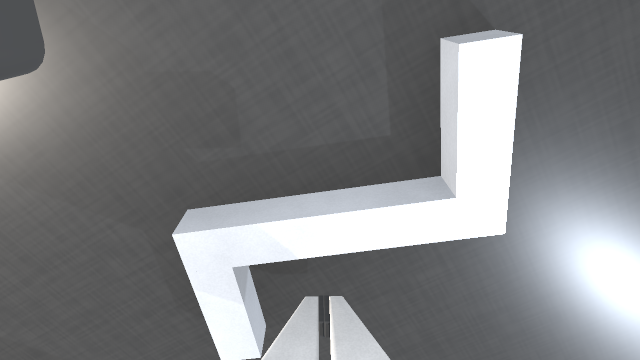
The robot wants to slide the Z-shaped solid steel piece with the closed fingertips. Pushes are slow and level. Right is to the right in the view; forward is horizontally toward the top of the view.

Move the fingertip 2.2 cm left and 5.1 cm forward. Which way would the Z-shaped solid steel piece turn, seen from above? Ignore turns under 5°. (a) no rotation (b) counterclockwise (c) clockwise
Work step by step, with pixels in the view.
The push goes from (323, 302) to (259, 192).
In the view, it goes mostly up.
The center of mass is at (337, 221).
The push's line passes left of the center of mass.
Pushing up, left of the center of mass, turns it clockwise.
Answer: c
